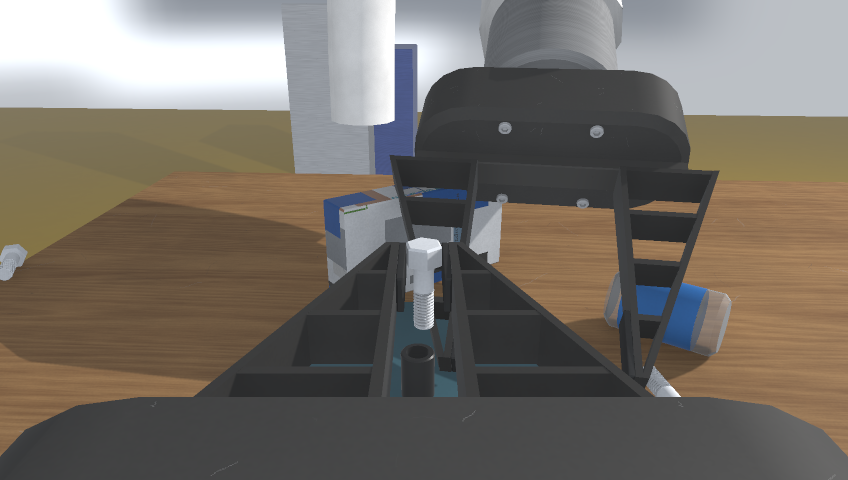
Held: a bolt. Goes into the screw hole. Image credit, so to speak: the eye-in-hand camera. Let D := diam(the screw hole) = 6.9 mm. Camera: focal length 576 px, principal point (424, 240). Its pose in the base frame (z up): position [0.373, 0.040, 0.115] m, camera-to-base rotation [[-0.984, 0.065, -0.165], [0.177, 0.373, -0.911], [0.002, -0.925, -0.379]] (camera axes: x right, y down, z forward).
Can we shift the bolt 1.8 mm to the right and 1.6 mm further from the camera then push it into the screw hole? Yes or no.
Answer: No. That move goes the wrong way. Move the bolt 1.8 mm to the left and 1.6 mm further from the camera. Then push it straight in.
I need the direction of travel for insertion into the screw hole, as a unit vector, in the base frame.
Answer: [0.00, 0.00, -1.00]
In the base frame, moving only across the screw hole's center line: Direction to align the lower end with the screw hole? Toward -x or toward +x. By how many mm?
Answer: 1.5 mm +x
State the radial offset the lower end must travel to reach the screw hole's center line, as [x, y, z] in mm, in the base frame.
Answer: [1.5, -1.9, 0.0]
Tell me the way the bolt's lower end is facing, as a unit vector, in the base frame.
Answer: [0.00, 0.00, -1.00]
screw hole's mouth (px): (417, 351)
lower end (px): (423, 324)
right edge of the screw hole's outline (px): (429, 351)
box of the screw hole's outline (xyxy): [406, 345, 429, 358]
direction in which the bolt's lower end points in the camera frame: [0.00, 0.93, 0.38]
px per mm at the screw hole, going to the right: 3.3
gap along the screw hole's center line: 10.2 mm
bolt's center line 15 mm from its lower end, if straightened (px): (423, 278)
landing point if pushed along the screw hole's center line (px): (423, 354)
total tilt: 0.1°
